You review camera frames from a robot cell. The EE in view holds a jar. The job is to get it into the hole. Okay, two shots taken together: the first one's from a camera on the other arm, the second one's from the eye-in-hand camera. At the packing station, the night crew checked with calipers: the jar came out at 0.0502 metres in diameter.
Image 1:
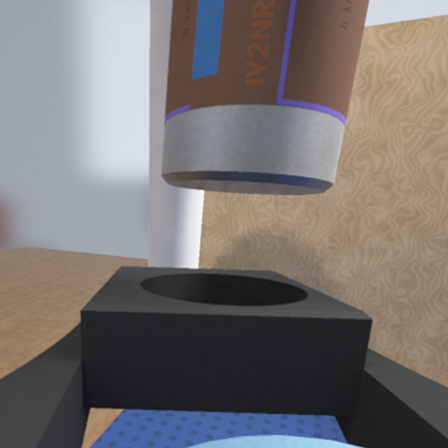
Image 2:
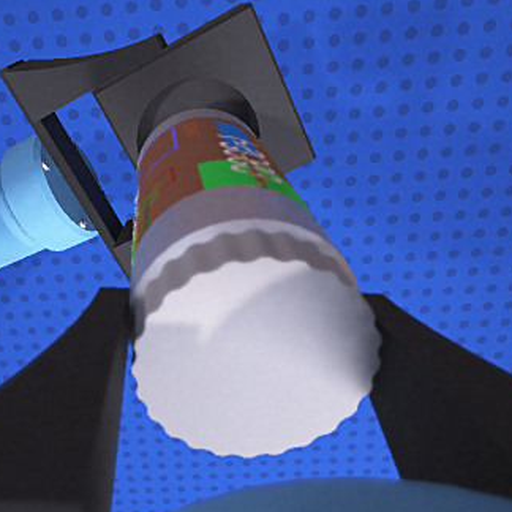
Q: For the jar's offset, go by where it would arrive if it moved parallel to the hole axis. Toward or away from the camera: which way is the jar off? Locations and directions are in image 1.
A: Toward the camera

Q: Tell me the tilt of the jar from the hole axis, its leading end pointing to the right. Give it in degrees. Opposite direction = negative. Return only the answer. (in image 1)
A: -3

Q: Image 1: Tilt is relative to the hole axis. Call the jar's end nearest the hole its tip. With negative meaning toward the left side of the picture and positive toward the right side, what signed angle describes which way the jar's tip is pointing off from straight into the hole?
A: -3°

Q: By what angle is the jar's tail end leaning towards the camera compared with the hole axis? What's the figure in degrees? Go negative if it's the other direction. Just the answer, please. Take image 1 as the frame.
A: 1

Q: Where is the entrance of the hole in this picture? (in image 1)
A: (220, 286)

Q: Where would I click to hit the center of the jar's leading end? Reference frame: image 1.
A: (242, 188)

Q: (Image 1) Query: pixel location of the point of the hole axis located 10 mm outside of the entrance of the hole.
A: (222, 256)

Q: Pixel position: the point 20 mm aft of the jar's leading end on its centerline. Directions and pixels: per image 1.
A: (251, 117)

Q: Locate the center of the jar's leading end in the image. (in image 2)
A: (200, 171)

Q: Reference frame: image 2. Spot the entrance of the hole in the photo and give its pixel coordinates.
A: (198, 141)

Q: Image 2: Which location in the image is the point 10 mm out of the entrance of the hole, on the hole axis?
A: (200, 146)

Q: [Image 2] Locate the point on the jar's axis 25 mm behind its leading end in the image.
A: (206, 193)

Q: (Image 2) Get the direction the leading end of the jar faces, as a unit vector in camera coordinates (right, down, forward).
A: [-0.01, -0.44, 0.90]

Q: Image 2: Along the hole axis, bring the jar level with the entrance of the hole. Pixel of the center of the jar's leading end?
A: (193, 152)

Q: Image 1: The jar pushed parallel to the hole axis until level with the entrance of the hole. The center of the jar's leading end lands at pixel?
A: (233, 288)
